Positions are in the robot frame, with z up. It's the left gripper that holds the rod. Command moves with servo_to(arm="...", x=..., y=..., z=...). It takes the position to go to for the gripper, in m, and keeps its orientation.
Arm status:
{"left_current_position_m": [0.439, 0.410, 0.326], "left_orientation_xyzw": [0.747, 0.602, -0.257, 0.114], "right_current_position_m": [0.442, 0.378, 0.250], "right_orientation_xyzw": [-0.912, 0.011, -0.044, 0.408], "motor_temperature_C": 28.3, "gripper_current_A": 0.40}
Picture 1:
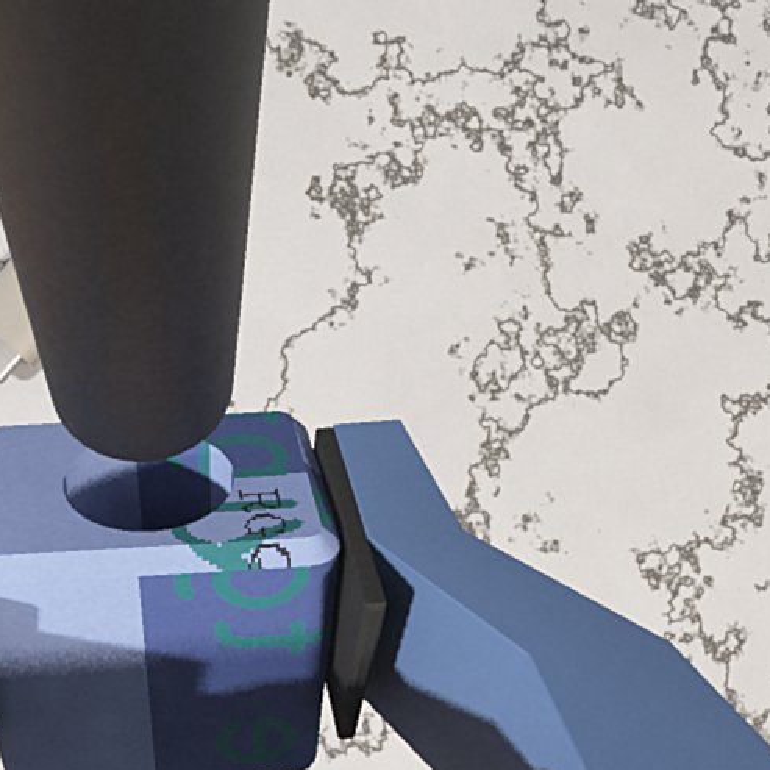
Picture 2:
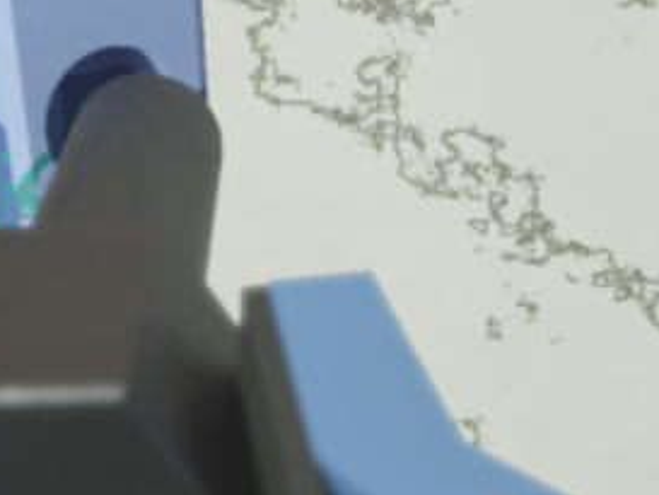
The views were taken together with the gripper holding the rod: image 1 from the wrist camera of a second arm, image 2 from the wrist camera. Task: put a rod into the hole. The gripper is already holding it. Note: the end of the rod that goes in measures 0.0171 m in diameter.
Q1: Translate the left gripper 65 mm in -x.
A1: servo_to(arm="left", x=0.374, y=0.410, z=0.326)
